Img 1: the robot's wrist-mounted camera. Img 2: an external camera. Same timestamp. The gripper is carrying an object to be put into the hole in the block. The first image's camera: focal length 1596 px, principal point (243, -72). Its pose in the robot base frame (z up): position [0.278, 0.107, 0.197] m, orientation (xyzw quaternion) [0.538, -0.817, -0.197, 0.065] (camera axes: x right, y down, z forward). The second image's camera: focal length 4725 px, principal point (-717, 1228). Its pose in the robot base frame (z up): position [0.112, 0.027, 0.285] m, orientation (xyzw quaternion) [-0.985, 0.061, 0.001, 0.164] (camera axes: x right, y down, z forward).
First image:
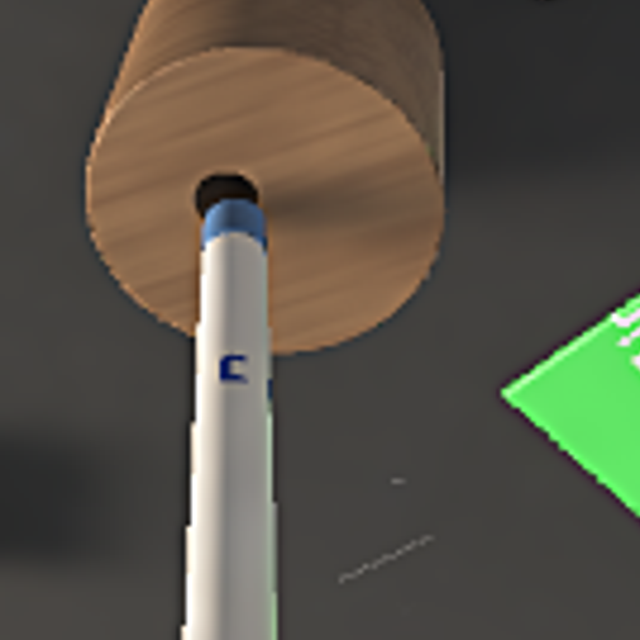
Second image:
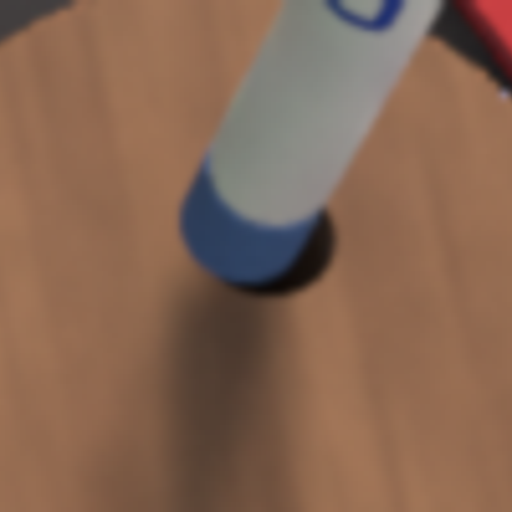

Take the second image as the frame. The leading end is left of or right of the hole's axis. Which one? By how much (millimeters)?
left, 1.8 mm
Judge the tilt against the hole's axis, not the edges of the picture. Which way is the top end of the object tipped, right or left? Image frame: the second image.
It's tipped right.
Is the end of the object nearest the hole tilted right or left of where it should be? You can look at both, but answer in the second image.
left
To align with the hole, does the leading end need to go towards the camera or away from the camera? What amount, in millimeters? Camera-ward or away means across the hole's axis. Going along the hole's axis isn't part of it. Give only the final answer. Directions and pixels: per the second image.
away, 1.3 mm
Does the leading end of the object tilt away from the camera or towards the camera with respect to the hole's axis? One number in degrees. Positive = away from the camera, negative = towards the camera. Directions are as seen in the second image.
6
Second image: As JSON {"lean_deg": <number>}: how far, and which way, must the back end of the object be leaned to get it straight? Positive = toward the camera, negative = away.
{"lean_deg": -6}
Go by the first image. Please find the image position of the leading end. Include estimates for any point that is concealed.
(235, 222)
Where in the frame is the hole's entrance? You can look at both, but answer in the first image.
(227, 200)
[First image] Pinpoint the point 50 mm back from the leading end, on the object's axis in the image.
(232, 477)
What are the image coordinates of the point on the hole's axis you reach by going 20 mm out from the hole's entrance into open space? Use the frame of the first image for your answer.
(207, 295)
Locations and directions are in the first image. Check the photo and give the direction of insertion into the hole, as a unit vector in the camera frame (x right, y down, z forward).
[0.11, -0.39, 0.91]
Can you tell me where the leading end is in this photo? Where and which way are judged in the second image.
(238, 229)
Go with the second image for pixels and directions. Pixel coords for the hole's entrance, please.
(267, 237)
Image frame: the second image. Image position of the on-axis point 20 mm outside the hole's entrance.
(327, 57)
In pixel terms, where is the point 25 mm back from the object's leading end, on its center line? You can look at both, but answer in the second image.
(336, 48)
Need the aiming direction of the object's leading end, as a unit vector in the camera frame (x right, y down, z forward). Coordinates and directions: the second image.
[-0.02, 0.20, 0.98]
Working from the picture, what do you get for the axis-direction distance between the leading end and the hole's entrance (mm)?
1.9 mm
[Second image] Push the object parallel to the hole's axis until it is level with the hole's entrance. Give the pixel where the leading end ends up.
(233, 245)
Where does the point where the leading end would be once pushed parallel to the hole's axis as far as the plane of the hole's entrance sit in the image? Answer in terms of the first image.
(236, 213)
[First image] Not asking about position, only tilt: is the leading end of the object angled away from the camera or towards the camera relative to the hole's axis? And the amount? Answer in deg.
away, 6 degrees
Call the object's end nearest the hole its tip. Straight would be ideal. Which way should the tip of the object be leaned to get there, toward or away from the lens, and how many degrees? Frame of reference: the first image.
Toward the lens, 6°
